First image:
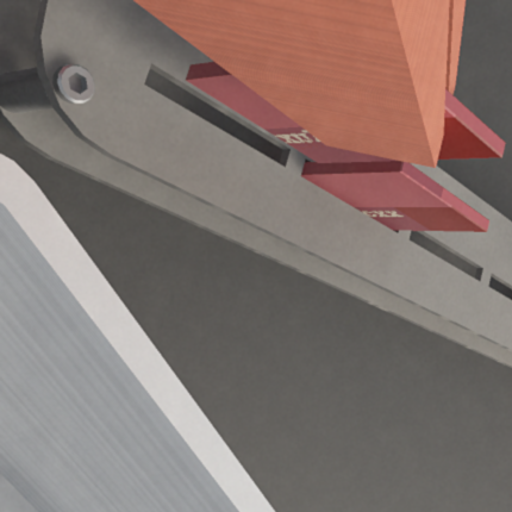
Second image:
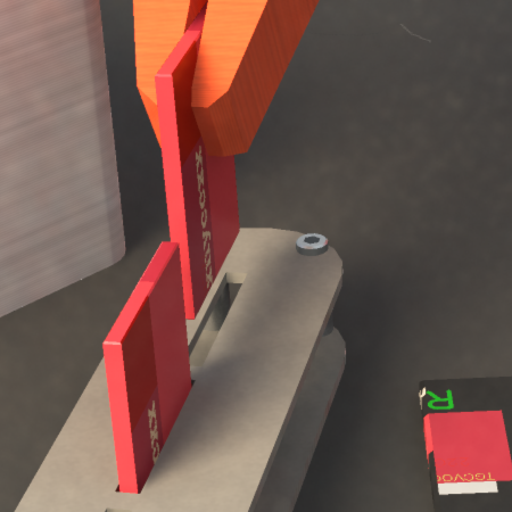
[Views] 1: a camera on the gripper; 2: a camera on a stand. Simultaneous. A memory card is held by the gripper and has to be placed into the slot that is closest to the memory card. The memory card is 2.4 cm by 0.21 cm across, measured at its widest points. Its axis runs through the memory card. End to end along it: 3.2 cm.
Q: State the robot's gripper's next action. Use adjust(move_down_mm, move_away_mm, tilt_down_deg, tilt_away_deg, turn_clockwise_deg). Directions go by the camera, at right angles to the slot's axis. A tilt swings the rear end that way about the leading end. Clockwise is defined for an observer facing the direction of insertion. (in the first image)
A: adjust(-0.2, -0.4, 0, 0, 0)
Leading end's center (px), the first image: [258, 118]
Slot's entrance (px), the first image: [224, 119]
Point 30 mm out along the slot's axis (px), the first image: [391, 105]
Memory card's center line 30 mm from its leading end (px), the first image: [438, 104]
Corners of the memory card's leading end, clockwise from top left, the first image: [189, 64], [321, 150], [317, 163], [184, 80]
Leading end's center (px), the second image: [210, 274]
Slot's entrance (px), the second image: [214, 317]
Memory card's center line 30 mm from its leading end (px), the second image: [191, 52]
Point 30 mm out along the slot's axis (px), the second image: [197, 101]
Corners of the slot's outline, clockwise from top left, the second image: [226, 272], [247, 273], [202, 366], [178, 365]
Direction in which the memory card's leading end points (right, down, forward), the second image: [0.05, 0.84, 0.54]
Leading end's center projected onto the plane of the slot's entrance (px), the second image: [213, 318]
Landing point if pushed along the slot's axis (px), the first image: [226, 121]
